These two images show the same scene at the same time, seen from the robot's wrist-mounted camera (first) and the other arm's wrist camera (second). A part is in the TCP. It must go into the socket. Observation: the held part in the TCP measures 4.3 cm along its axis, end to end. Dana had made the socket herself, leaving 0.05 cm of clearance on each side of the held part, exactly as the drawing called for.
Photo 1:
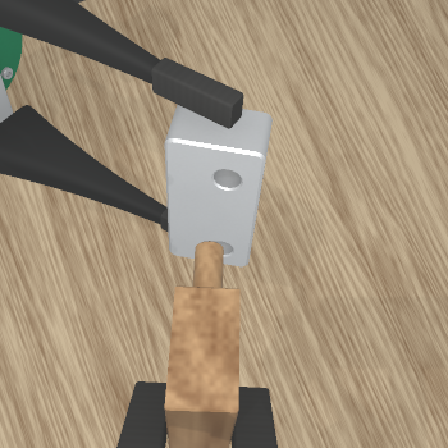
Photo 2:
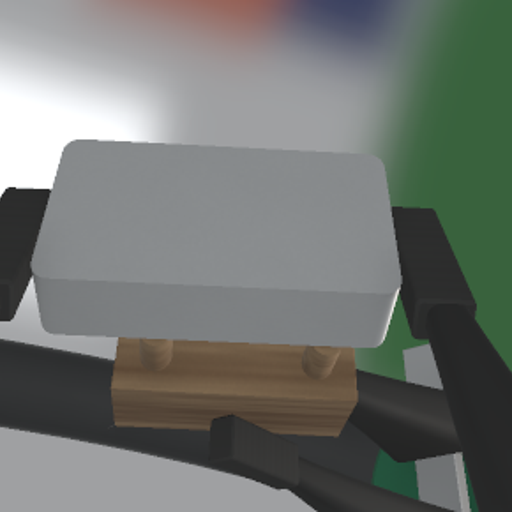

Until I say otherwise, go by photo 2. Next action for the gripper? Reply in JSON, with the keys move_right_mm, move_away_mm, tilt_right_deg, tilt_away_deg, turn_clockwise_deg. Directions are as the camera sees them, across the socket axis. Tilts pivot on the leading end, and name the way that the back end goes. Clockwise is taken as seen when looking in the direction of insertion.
{"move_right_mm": -7.3, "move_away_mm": -0.1, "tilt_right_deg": 2, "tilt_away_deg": -8, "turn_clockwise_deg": 0}
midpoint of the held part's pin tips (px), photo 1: (207,282)
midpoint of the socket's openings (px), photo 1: (223,217)
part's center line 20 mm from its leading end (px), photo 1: (203,351)
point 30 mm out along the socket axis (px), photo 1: (205,300)
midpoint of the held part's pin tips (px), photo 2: (242,332)
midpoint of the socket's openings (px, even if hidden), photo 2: (211,248)
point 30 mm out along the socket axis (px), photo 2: (207,334)
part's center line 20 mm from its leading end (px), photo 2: (235,366)
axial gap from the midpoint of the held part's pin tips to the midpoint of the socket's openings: 2.84 cm
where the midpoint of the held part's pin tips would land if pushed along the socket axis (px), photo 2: (250,250)
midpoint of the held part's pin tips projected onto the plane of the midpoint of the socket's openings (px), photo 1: (224,203)
